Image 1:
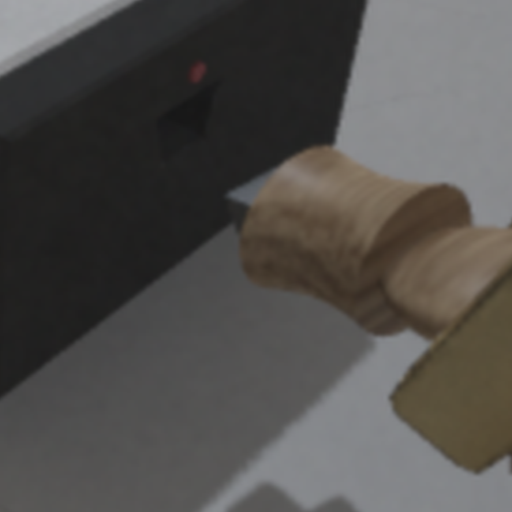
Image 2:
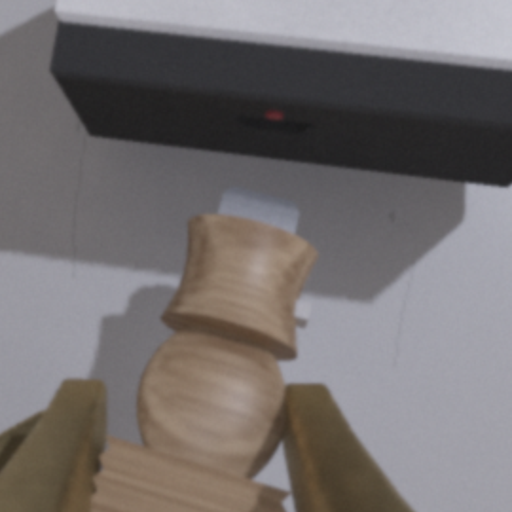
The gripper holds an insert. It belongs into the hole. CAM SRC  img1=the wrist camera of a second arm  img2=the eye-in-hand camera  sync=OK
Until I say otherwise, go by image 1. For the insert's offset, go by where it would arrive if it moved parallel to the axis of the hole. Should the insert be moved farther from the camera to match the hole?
No
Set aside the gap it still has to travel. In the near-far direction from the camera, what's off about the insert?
It's too far from the camera.
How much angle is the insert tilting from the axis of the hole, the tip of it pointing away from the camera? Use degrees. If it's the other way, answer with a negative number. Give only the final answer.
14
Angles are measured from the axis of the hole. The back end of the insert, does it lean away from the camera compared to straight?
No
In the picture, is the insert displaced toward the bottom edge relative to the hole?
Yes
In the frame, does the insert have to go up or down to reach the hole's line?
It has to go up in the frame.
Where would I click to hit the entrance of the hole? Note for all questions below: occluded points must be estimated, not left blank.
[187, 124]
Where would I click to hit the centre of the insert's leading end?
[254, 201]
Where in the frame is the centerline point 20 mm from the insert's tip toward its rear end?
[435, 268]
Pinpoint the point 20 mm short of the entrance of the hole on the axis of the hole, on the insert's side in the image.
[368, 215]
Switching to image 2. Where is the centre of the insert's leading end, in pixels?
[261, 200]
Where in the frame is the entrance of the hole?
[272, 125]
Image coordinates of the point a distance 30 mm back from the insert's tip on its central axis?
[202, 441]
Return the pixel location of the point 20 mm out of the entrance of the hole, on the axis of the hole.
[254, 287]
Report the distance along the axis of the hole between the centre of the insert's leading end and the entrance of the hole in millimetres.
9 mm
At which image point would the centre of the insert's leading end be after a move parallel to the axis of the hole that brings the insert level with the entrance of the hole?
[269, 134]
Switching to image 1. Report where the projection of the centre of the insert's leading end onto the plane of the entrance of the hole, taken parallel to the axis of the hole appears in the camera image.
[180, 162]
